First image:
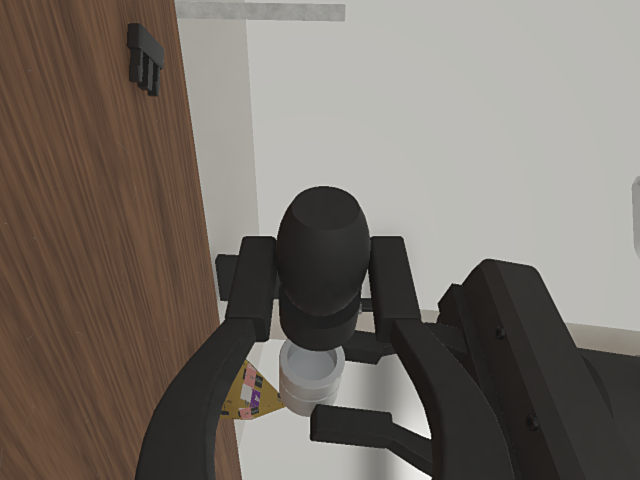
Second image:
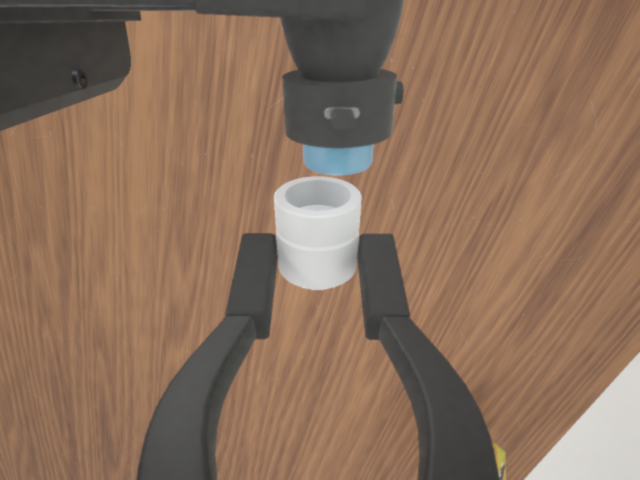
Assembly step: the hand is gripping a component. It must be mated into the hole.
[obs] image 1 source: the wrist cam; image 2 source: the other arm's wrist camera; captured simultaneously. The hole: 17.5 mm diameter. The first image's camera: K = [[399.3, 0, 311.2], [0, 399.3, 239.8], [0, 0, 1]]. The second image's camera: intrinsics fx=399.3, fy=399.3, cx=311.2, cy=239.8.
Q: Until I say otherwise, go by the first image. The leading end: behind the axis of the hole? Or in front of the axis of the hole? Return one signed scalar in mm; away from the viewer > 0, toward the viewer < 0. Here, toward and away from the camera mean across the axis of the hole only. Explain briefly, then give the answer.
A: The first image: leading end at (317, 329), hole at (312, 356)
The second image: leading end at (337, 162), hole at (317, 194)
Let g be the gap along the axis, d the offset away from the first image's camera, and s the offset to the right in the first image
s ≈ 0.5 mm
In the first image it looks 9.0 mm out along the axis: 0.49 g + 0.87 d = 9.0
In the second image it looks 7.8 mm out along the axis: 0.89 g - 0.04 d - 0.46 s = 7.8
Solving: g = 9.3 mm, d = 5.1 mm
So: +5.1
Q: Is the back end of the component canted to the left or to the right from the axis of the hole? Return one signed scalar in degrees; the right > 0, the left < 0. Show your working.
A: Leading end at (317, 329)
50 mm back along its center line: (324, 221)
If it were straight, that would be at (331, 219)
The difference has a component of 6.7 px to the left
At about 3.97 px/mm, that's 6.7 / 3.97 = 1.7 mm
Its back end leans asin(1.7 / 50) = 2° that way, so its leading end points to the right
So: -2
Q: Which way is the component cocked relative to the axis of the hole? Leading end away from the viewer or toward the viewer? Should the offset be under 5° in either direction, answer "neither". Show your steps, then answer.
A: If it were straight, the component would be seen about 33° from end-on
It's seen about 32° from end-on
Its back end leans 33 - 32 = 1° toward the viewer, so its leading end points away from the viewer
So: neither
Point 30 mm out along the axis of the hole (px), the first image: (318, 305)
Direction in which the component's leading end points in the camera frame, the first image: [-0.03, 0.71, 0.71]
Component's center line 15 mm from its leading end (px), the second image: (338, 100)
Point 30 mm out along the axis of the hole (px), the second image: (317, 73)
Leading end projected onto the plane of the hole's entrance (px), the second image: (336, 196)
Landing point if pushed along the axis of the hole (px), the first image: (315, 344)
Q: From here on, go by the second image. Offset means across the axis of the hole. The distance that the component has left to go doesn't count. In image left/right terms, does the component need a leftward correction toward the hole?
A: Yes
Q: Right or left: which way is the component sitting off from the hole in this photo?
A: right
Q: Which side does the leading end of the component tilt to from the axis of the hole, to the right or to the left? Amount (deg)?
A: 1° right
